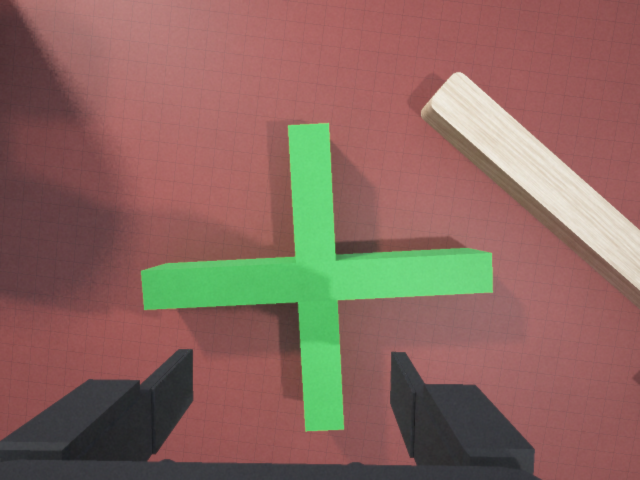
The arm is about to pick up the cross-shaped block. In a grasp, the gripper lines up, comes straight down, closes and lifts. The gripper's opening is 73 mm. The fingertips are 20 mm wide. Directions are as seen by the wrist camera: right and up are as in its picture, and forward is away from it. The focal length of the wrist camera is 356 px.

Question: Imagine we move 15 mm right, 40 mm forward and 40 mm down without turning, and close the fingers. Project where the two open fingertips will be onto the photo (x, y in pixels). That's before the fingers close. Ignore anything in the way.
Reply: (254, 426) and (405, 428)

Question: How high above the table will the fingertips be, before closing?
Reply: 32 mm

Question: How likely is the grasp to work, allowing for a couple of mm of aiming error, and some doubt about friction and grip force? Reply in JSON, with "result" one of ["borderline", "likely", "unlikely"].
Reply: {"result": "unlikely"}
